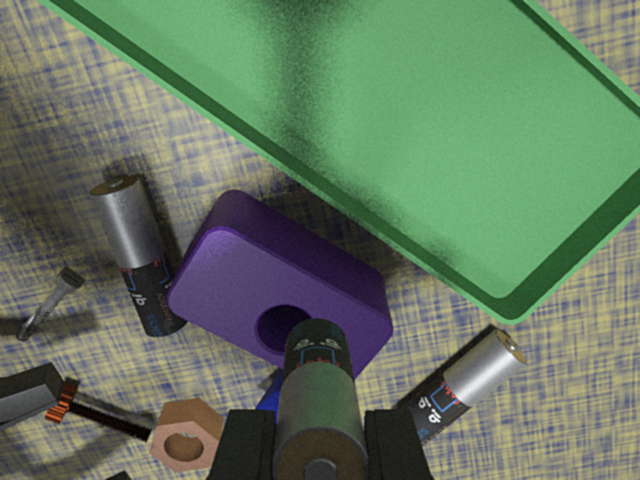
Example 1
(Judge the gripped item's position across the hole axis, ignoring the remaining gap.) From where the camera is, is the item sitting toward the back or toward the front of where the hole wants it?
front
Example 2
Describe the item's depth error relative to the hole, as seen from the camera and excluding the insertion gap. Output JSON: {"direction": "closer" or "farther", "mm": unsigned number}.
{"direction": "closer", "mm": 19.9}
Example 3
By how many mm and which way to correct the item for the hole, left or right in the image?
11.7 mm left
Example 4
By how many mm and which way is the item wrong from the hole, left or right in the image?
11.7 mm right
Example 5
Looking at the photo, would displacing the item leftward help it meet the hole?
Yes
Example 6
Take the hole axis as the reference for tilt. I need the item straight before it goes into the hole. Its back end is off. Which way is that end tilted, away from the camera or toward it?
Toward the camera.
